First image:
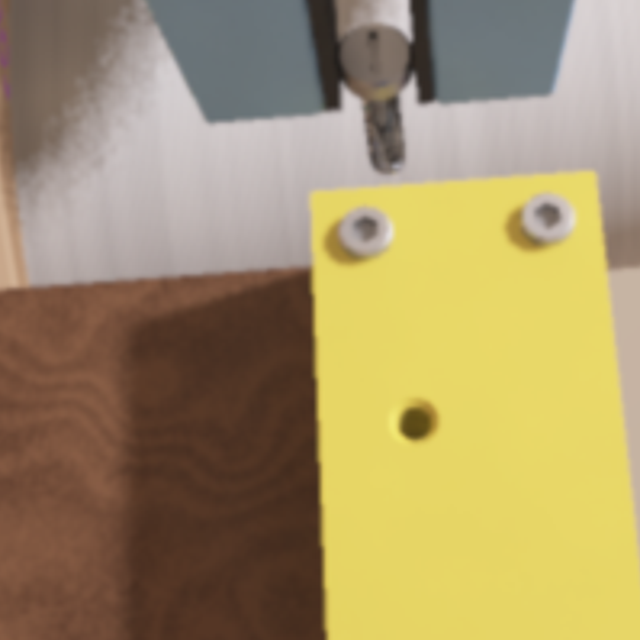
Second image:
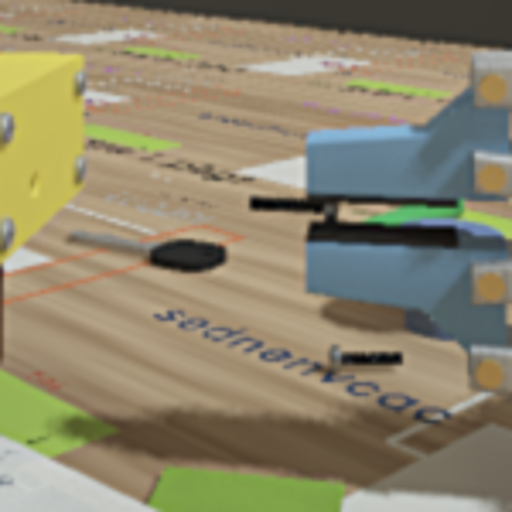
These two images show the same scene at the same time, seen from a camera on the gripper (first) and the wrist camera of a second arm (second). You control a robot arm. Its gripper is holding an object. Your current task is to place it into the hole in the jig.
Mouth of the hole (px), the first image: [413, 421]
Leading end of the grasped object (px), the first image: [387, 159]
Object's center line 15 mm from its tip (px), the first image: [375, 59]
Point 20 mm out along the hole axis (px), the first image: [403, 343]
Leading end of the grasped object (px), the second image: [249, 202]
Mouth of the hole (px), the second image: [34, 185]
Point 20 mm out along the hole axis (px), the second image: [137, 189]
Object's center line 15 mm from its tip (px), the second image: [332, 207]
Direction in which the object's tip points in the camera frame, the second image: [-0.98, -0.01, 0.19]
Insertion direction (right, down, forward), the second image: [-0.99, -0.01, 0.16]
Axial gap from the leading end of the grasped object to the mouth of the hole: 42.3 mm
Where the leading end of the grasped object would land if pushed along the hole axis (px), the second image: [24, 193]
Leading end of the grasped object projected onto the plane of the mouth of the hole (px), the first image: [411, 355]
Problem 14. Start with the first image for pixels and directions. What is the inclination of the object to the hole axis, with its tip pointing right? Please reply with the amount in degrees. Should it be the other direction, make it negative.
0
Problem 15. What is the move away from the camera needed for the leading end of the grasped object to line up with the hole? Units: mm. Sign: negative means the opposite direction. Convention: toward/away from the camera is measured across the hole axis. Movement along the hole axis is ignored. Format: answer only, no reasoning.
-6.8
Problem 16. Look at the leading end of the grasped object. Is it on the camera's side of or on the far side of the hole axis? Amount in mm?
Far side, 6.8 mm
